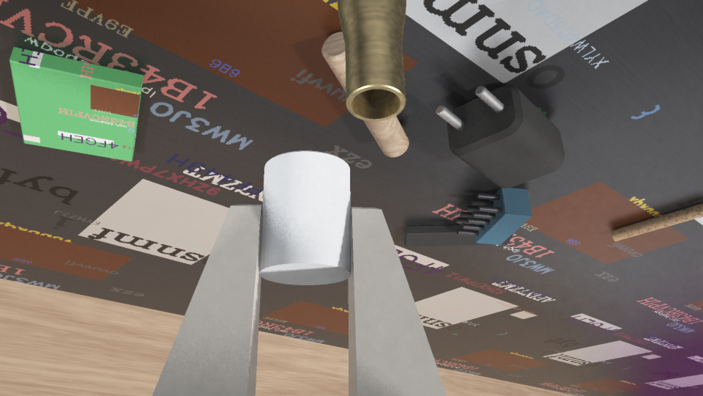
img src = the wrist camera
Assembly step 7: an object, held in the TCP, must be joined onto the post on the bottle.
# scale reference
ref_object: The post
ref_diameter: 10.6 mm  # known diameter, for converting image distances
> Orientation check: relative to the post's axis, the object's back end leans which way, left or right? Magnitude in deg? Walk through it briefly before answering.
Leading end at [307, 168]
10 mm back along its center line: [306, 222]
If it were straight, that would be at [306, 219]
The difference has a component of 0.3 px left
At about 5.93 px/mm, that's 0.3 / 5.93 = 0.1 mm
Its back end leans asin(0.1 / 10) = 1° that way, so its leading end points right
Answer: Left, 1°

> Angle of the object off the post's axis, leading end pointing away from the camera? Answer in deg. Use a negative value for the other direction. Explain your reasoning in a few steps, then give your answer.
Leading end at [307, 168]
10 mm back along its center line: [306, 222]
If it were straight, that would be at [306, 219]
The difference has a component of 3.0 px away from the camera
At about 2.6 px/mm, that's 3.0 / 2.6 = 1.2 mm
Its back end leans asin(1.2 / 10) = 7° that way, so its leading end points toward the camera
Answer: -7

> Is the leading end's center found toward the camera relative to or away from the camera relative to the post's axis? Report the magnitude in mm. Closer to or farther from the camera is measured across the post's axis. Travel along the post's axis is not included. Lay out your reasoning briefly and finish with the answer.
Leading end at [307, 168], post at [376, 104]
Gap along the axis ≈ 9.7 mm
Pushed straight on, it lands at [308, 123]
Its miss has a component of 18.1 px away from the camera
Scale that way ≈ 3.31 px/mm
Offset = 18.1 / 3.31 = 5.5 mm
Answer: Away, 5.5 mm

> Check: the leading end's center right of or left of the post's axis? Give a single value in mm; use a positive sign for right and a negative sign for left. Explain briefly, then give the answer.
Leading end at [307, 168], post at [376, 104]
Gap along the axis ≈ 9.7 mm
Pushed straight on, it lands at [308, 123]
Its miss has a component of 67.5 px left
Scale that way ≈ 5.57 px/mm
Offset = 67.5 / 5.57 = 12.1 mm
Answer: -12.1

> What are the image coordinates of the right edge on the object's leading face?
[349, 168]

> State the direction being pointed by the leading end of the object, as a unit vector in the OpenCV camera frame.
[-0.01, -0.93, 0.36]

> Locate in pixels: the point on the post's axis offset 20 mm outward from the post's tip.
[380, 205]
